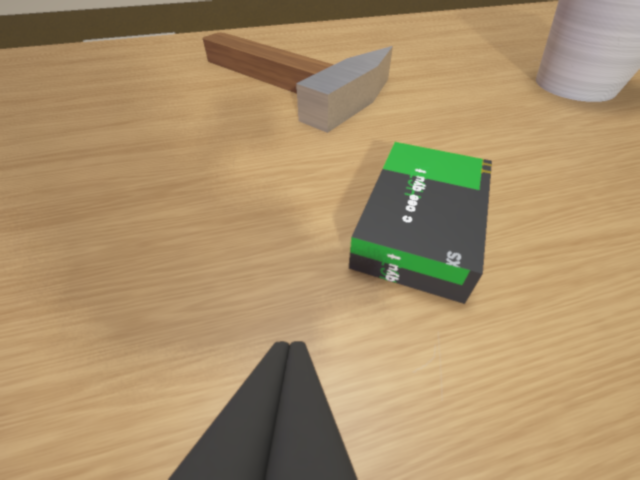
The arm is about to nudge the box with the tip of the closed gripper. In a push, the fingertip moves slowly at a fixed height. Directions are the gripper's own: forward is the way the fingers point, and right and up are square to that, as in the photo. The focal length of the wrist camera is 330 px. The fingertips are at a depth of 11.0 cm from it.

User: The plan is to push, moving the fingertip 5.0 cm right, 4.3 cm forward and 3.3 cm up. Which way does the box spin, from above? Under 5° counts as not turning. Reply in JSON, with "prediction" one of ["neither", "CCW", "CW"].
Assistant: {"prediction": "neither"}

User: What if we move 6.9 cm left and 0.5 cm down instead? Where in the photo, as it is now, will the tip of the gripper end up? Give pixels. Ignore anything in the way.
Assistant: (84, 368)

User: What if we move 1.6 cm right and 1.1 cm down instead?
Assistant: (338, 382)

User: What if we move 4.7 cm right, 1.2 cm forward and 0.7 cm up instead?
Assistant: (420, 316)

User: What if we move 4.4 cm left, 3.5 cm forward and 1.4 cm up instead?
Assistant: (193, 282)
